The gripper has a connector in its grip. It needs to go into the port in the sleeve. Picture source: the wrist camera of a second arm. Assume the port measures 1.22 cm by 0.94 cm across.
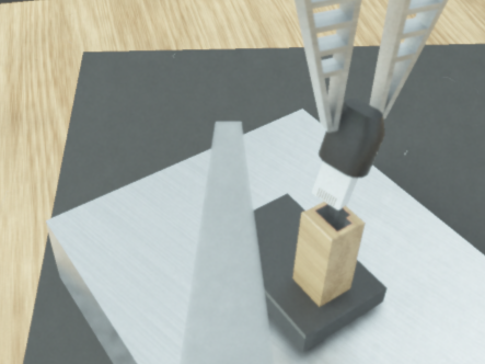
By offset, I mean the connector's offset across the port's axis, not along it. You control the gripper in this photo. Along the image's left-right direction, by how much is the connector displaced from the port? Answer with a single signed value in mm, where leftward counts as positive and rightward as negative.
+2.4 mm
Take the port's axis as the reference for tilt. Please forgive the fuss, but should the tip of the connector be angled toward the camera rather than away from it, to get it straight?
No
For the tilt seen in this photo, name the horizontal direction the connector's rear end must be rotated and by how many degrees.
Left, 9°
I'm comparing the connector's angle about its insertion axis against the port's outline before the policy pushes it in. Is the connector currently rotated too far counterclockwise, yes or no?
Yes.
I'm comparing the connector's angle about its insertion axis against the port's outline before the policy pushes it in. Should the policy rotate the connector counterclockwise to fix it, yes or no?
No.
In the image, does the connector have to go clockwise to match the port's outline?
Yes.
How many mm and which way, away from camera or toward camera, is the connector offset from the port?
2.4 mm away from the camera.
